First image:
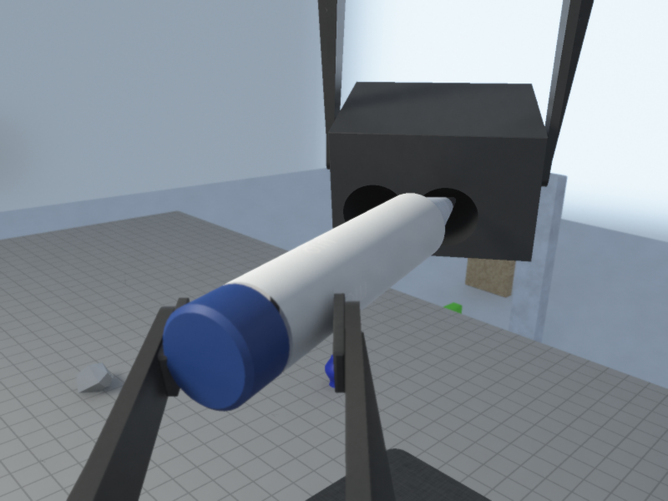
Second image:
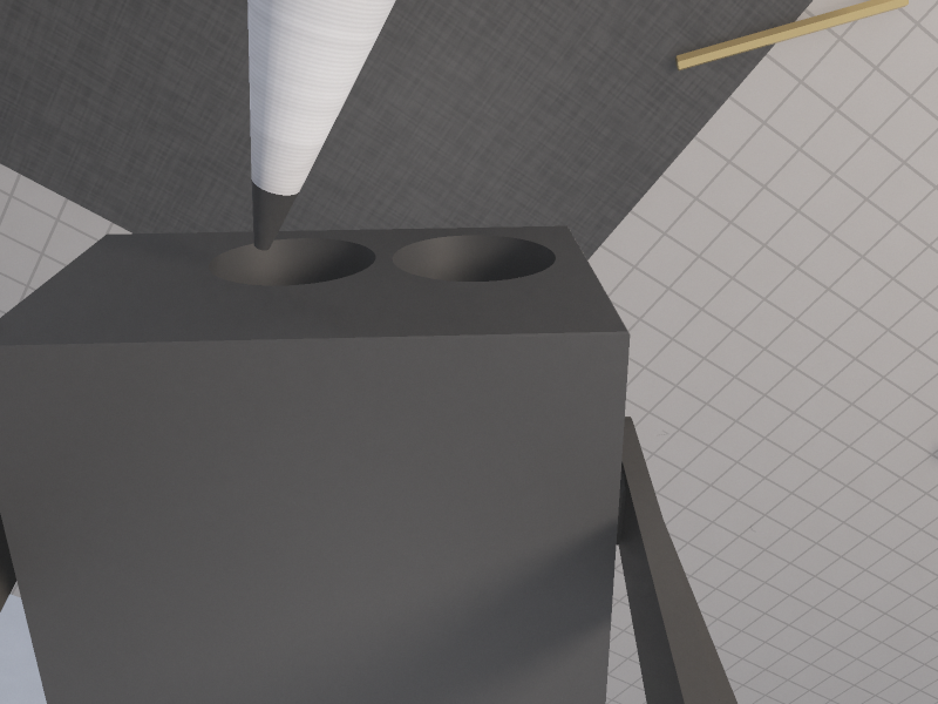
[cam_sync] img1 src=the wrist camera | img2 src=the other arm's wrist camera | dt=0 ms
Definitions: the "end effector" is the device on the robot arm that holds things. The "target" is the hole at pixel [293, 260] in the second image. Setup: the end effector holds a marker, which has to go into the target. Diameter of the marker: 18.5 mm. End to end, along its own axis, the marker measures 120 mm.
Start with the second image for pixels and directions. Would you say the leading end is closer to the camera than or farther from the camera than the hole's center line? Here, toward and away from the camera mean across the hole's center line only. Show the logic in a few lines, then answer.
The second image: leading end at (261,246), hole at (293,260)
The first image: leading end at (453,200), hole at (445,217)
Let g be the gap along the axis, d the offset away from the second image's camera, and s the offset to the right in the second image
s ≈ -3.7 mm
In the second image it looks 1.8 mm out along the axis: 0.96 g + 0.28 d = 1.8
In the first image it looks -5.5 mm out along the axis: 0.45 g + 0.87 d + 0.17 s = -5.5
Solving: g = 4.1 mm, d = -7.7 mm
Answer: closer

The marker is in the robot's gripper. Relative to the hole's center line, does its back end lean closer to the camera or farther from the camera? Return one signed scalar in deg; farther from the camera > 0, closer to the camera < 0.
-15
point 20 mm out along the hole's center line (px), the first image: (442,247)
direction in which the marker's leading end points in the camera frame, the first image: [0.48, -0.28, 0.83]
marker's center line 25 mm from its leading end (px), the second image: (308,41)
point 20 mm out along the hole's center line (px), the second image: (279,100)
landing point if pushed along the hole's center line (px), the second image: (265,280)
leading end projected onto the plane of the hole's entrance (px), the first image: (453,194)
